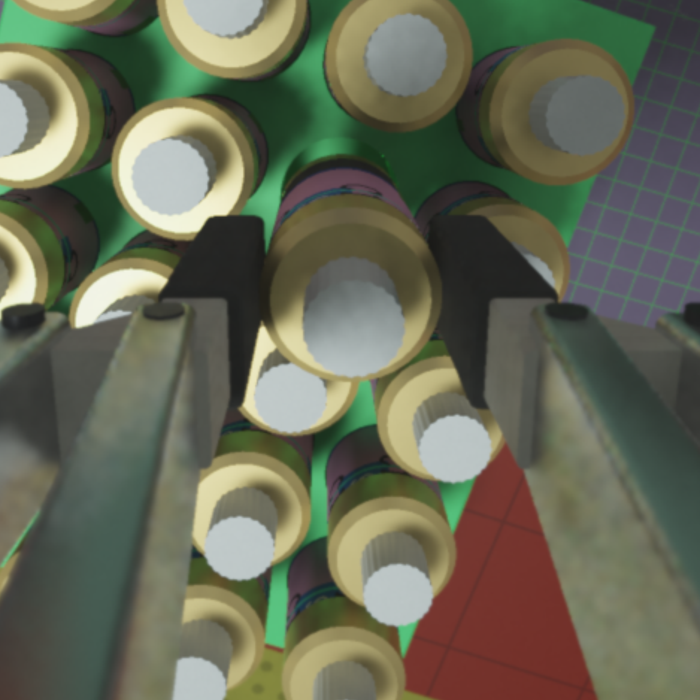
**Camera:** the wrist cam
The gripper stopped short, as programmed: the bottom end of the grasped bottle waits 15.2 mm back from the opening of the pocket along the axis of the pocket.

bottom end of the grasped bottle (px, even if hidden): (340, 214)
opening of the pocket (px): (339, 197)
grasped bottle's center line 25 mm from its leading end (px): (343, 240)
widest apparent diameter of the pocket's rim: 119 px
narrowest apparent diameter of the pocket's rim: 117 px
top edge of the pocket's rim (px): (339, 137)
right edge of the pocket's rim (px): (399, 197)
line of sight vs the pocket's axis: 8°
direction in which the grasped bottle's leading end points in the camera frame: [0.00, -0.25, 0.97]
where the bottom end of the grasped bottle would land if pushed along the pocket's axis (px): (339, 204)
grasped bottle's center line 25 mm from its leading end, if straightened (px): (343, 234)
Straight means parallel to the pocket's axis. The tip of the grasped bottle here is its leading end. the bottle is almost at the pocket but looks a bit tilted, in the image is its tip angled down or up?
its tip is angled up.
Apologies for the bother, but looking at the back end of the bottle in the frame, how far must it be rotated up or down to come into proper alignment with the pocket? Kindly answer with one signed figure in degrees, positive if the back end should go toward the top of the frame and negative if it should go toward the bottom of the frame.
+3°
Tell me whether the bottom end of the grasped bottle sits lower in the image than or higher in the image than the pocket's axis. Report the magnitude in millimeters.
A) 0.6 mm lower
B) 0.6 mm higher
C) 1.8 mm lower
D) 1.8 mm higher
C
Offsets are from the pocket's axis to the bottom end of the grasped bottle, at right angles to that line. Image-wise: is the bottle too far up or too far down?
Too far down
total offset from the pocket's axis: 1.8 mm
